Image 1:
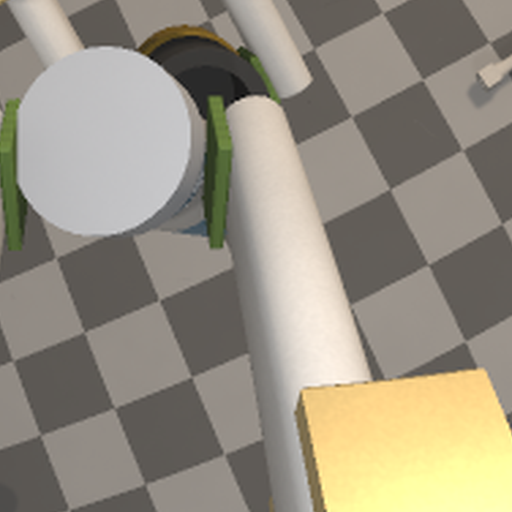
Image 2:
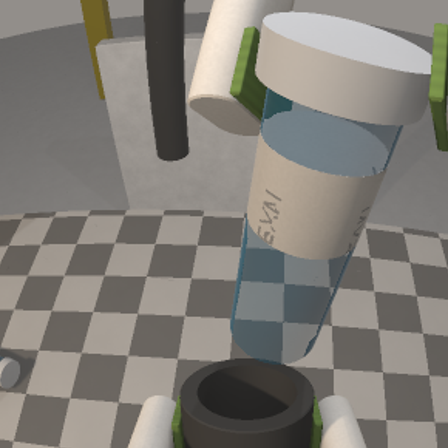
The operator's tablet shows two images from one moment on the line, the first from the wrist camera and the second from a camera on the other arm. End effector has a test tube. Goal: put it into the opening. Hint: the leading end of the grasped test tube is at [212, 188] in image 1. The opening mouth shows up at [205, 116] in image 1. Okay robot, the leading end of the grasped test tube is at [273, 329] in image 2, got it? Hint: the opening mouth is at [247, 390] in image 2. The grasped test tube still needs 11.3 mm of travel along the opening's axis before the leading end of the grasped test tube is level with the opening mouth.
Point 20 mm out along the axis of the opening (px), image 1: [214, 131]
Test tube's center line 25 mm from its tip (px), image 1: [188, 178]
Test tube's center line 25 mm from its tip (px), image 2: [289, 270]
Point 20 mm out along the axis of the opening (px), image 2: [247, 323]
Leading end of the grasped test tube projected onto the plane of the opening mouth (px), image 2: [272, 362]
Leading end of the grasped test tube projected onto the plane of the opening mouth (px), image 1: [207, 177]
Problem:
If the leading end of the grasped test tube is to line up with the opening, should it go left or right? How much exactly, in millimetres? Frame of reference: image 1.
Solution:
1 mm left
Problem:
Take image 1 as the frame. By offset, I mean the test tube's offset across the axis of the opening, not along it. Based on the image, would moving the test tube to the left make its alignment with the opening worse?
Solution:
No
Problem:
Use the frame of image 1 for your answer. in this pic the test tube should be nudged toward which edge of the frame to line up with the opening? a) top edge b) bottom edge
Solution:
a
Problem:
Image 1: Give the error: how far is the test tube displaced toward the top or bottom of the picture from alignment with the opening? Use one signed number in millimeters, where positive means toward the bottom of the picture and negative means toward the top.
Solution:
+17 mm
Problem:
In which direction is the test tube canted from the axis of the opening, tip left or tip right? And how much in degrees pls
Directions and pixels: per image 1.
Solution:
20 degrees right
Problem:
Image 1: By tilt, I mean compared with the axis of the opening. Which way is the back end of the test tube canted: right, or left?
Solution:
It's canted left.
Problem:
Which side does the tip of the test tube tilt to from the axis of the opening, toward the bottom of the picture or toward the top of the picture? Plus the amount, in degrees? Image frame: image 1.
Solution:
21 degrees down
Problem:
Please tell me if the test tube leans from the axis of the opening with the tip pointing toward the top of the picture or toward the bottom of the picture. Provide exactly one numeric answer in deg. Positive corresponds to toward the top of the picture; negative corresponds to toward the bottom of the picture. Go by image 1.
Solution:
-21
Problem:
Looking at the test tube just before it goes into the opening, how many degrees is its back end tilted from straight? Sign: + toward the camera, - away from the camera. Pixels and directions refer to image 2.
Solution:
+28°
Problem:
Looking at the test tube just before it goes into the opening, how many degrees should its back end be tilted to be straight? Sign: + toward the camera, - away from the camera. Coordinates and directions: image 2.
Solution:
-28°
